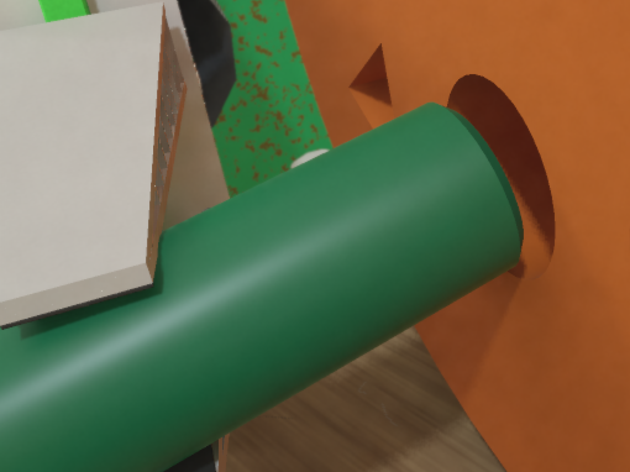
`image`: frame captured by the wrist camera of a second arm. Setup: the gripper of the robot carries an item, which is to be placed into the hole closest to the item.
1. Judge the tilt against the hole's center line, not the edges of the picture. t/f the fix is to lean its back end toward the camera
true
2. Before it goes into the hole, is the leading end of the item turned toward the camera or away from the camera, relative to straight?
toward
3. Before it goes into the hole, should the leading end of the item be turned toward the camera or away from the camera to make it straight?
away
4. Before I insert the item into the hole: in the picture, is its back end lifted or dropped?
Dropped
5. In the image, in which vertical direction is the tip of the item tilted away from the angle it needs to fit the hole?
Up
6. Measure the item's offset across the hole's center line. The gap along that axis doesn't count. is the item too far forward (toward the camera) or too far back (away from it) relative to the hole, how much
too far back, 1.3 mm
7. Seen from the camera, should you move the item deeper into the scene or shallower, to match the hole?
Shallower
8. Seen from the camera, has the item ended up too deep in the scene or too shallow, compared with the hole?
Too deep
